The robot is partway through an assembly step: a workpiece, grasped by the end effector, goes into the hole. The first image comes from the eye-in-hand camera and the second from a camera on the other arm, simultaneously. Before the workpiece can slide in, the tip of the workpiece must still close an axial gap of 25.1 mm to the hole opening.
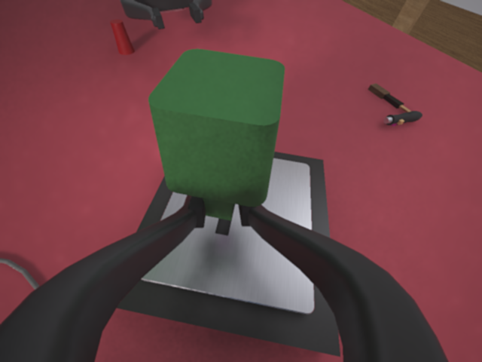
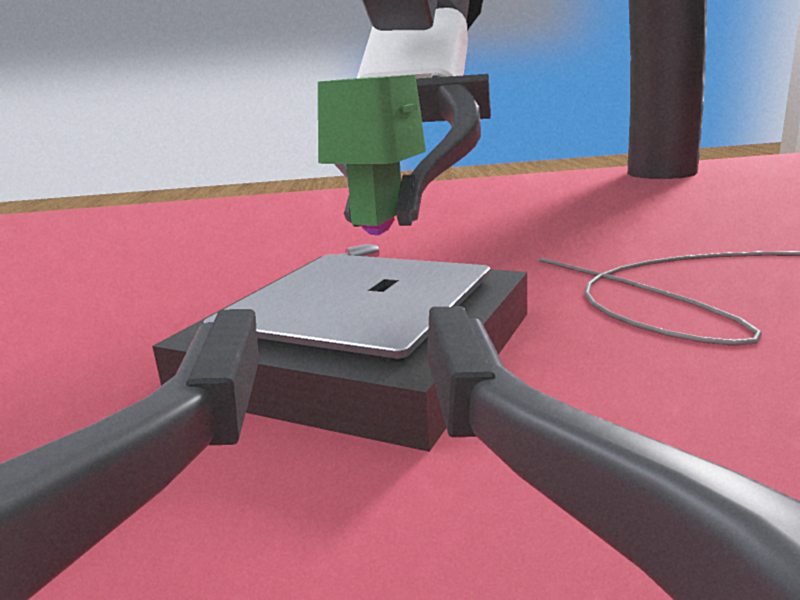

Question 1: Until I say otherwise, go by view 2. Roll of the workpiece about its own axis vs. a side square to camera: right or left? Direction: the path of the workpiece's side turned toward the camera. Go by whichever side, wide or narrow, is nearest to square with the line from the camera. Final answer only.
Left

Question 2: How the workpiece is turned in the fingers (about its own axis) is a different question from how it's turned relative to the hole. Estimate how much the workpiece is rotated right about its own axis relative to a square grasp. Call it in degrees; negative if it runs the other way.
-14

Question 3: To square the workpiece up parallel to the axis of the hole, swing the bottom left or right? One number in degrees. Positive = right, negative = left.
0

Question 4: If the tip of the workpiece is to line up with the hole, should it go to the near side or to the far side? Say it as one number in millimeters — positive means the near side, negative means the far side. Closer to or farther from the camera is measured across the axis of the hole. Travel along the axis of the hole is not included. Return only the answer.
0.1

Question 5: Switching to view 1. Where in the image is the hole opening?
(224, 221)

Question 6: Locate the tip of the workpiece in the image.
(224, 201)

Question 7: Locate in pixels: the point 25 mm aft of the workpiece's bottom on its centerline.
(224, 172)

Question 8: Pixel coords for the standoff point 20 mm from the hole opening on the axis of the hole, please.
(224, 206)

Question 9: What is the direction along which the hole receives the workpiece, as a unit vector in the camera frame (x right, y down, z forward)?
[-0.07, 0.59, 0.81]

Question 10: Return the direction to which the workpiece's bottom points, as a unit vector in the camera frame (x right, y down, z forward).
[-0.06, 0.59, 0.81]

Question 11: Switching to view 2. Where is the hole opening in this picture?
(383, 285)

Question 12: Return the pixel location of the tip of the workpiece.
(379, 232)

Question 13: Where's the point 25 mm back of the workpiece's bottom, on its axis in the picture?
(374, 176)

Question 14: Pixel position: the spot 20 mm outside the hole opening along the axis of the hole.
(380, 243)

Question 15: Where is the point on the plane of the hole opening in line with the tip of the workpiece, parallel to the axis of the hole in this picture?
(383, 285)

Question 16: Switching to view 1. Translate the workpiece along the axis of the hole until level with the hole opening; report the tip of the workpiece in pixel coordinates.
(224, 221)
